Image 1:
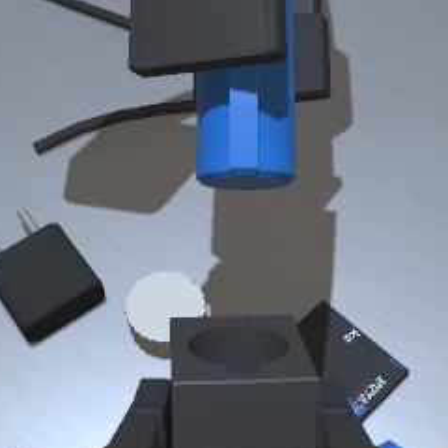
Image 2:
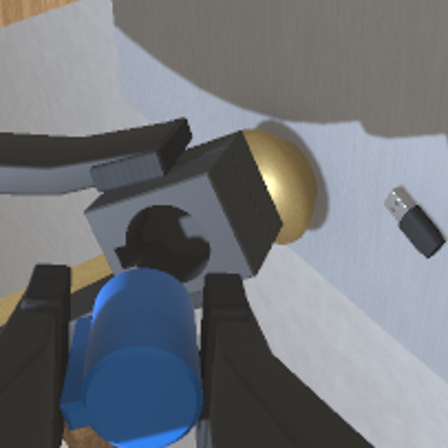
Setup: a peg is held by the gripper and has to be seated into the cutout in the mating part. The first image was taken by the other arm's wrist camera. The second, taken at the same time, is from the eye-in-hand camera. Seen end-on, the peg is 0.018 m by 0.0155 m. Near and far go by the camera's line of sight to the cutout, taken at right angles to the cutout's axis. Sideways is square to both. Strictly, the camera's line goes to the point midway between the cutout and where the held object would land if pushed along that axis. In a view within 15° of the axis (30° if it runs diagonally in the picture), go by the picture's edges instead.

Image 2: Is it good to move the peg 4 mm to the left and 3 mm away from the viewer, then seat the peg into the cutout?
Not yet. Swing the peg's tail end 12° to the left and 17° away from the viewer, pivoting on its leading end. Twist it 8° anticlockwise, as seen from its tail end. Then make that move, and slide it straight in.
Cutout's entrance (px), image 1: [238, 345]
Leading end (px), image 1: [246, 183]
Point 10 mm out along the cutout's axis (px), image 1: [238, 285]
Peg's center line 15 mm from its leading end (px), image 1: [245, 89]
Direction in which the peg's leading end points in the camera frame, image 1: [0.00, 0.97, -0.26]
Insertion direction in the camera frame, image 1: [-0.01, 1.00, 0.09]
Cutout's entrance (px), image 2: [167, 245]
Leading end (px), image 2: [144, 312]
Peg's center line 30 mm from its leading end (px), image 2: [141, 401]
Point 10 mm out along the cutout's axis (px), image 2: [148, 269]
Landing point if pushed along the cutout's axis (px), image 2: [192, 245]
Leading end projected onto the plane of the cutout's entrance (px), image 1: [244, 334]
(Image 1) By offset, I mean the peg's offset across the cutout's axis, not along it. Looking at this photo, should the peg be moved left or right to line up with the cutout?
It should be moved left.
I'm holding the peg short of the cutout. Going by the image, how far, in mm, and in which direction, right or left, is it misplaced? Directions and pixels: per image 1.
1 mm, right
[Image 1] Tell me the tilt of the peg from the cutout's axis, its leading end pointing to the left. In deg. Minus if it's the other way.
-1
